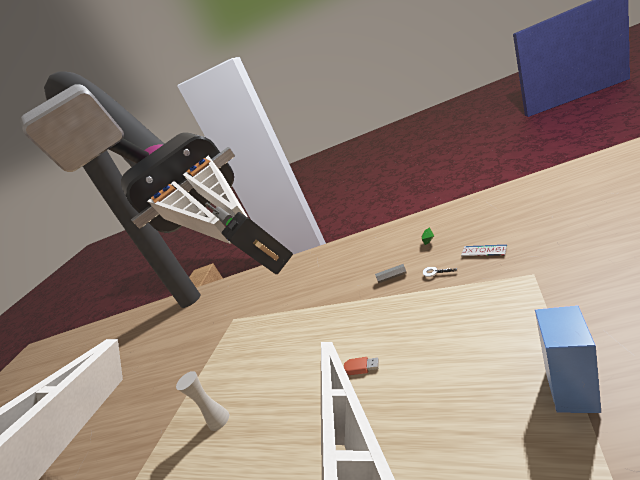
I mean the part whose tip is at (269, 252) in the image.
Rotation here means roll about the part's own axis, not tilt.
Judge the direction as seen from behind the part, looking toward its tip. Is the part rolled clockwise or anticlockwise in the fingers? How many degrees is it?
clockwise, 13°
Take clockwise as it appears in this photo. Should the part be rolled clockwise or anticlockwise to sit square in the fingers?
clockwise
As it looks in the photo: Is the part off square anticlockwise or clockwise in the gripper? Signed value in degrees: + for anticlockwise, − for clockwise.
13
